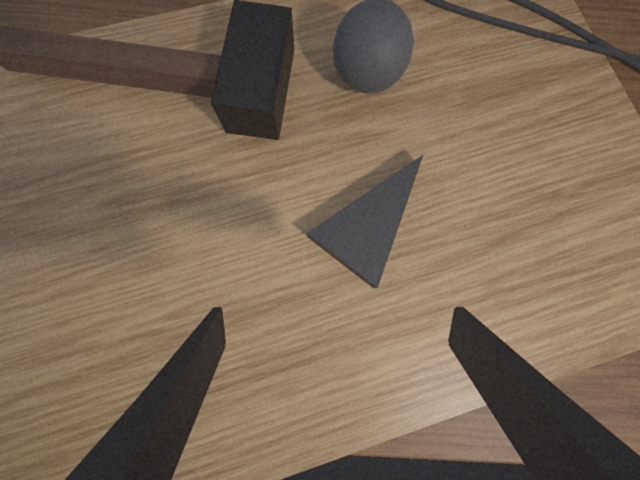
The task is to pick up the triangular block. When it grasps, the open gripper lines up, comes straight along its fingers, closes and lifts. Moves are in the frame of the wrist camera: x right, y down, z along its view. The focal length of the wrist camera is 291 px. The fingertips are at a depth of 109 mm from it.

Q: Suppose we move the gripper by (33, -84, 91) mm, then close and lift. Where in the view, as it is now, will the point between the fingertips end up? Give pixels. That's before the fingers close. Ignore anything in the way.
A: (377, 164)

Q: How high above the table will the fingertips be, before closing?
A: 31 mm

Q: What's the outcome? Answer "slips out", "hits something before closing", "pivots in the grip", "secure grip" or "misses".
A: misses

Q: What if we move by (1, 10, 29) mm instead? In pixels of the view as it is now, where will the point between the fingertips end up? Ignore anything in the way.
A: (337, 328)

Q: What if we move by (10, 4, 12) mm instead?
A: (361, 326)

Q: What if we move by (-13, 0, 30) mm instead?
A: (306, 306)

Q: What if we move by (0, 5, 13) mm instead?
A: (336, 327)

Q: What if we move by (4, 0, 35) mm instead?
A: (341, 304)

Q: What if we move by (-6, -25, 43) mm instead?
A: (321, 253)

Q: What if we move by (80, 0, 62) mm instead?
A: (467, 294)

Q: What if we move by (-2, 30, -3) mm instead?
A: (333, 408)
